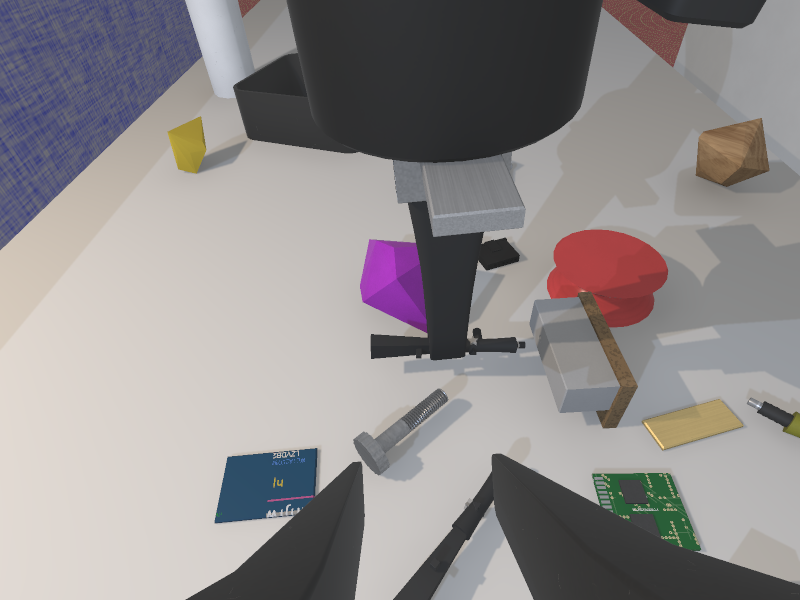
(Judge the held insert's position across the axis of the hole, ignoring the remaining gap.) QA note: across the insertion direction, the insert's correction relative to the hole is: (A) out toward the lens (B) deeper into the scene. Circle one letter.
A
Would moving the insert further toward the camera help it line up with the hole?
Yes
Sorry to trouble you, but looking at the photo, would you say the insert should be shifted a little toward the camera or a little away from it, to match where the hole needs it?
toward
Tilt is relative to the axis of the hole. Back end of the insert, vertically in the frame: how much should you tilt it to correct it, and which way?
3°, down
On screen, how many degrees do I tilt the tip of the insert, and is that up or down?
3°, up
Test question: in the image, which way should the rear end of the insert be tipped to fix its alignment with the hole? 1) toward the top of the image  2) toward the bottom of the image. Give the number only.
2
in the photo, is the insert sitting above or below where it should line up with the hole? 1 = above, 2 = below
2
